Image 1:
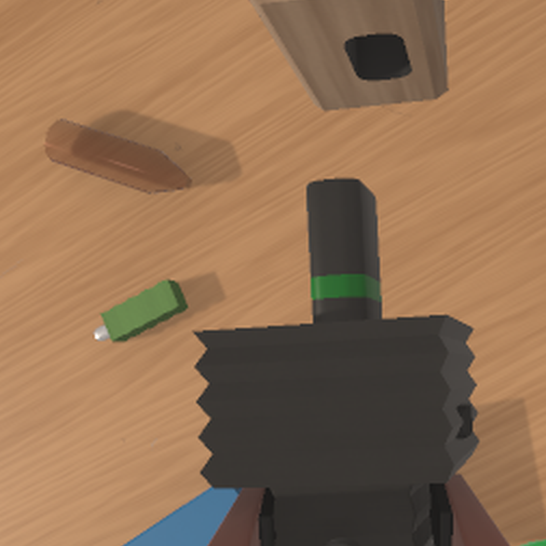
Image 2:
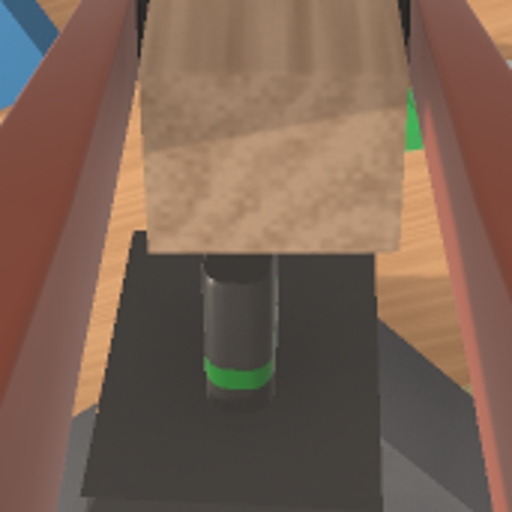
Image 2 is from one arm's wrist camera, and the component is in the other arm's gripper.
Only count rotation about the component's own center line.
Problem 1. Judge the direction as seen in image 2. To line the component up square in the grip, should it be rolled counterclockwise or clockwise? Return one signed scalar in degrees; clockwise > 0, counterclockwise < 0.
-13
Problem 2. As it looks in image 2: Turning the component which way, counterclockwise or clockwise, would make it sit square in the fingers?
counterclockwise
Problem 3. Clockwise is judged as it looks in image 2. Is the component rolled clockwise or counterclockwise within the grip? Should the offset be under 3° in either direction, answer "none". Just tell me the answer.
clockwise
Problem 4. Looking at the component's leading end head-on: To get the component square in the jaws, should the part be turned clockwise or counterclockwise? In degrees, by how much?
counterclockwise, 13°
